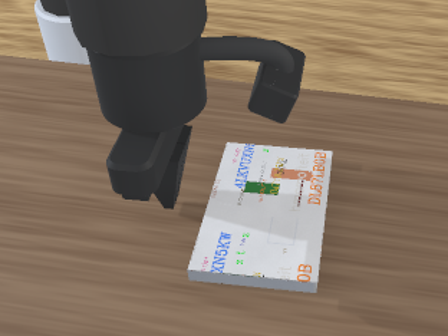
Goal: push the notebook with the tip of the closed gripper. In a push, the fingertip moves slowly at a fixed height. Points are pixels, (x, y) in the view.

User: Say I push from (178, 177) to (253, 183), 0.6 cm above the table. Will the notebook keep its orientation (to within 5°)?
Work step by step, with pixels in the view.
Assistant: In the view, it goes mostly right.
The center of mass is at (267, 210).
The push's line passes above the center of mass.
Pushing right, above the center of mass, turns it clockwise.
Answer: No
